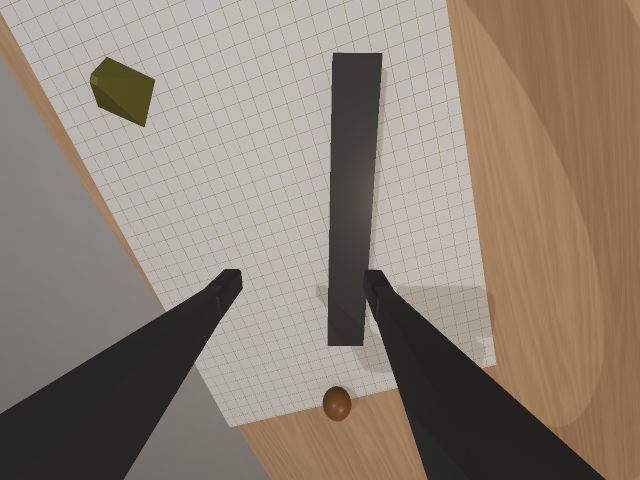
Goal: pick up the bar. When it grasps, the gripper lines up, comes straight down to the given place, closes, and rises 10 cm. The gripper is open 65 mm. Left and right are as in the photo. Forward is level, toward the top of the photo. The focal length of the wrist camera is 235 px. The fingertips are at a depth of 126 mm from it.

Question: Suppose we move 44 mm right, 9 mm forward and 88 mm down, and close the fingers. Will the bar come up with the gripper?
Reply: Yes.
